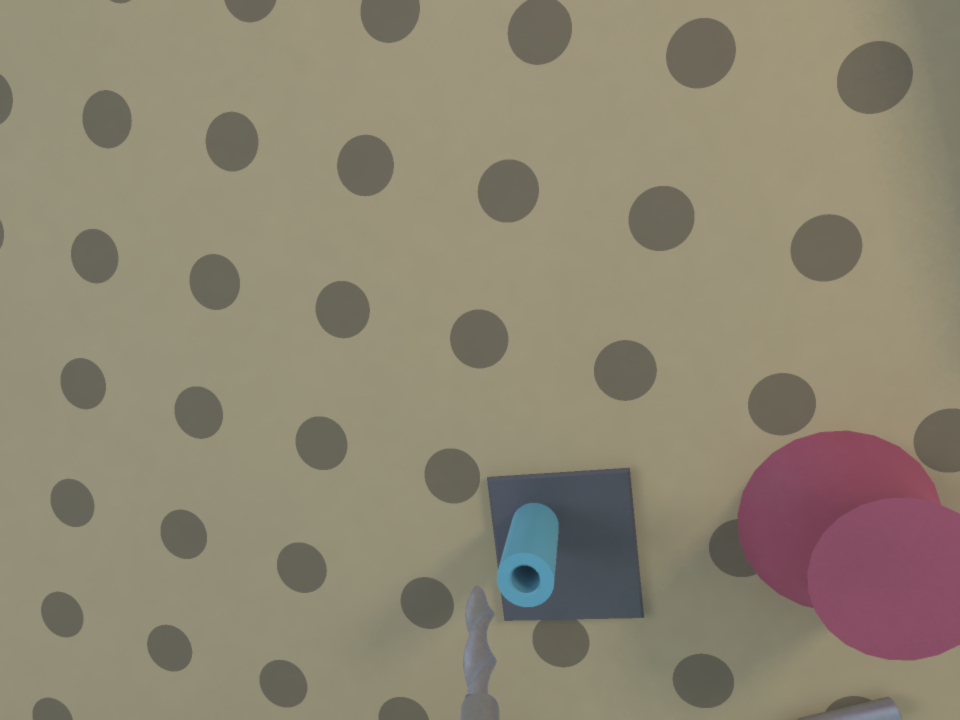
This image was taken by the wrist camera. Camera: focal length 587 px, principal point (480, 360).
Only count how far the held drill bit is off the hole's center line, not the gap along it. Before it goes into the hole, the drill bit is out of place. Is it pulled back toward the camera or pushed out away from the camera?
Pulled back

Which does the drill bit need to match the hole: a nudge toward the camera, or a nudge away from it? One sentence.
It needs a nudge away from the camera.

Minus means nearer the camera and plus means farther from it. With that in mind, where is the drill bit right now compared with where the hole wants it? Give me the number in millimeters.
-4 mm

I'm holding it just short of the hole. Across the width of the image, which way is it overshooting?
To the left.

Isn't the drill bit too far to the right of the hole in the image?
No

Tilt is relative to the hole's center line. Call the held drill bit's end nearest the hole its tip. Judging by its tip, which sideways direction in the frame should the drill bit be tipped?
Right

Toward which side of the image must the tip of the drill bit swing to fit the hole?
Right

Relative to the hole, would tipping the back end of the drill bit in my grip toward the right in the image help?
No

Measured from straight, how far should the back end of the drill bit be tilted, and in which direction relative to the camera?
2°, away from the camera

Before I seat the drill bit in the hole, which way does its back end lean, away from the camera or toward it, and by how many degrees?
Toward the camera, by 2 degrees.

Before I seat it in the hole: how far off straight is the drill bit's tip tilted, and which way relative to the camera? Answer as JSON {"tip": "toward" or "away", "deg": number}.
{"tip": "away", "deg": 2}
